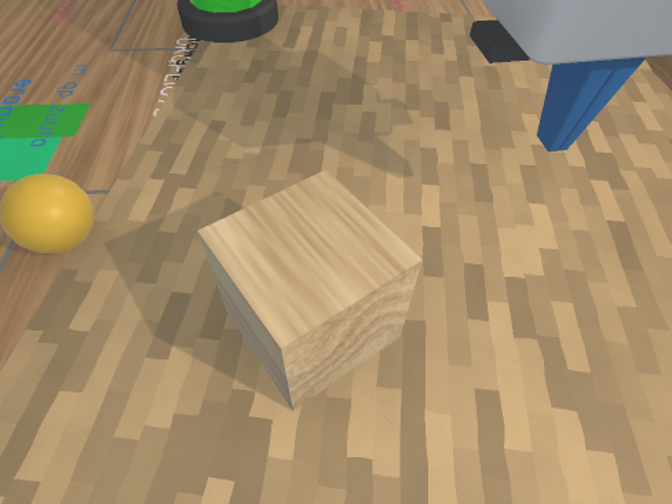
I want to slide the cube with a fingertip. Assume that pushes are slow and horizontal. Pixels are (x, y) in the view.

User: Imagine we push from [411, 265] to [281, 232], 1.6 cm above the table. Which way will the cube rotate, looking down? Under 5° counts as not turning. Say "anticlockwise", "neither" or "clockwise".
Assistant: anticlockwise
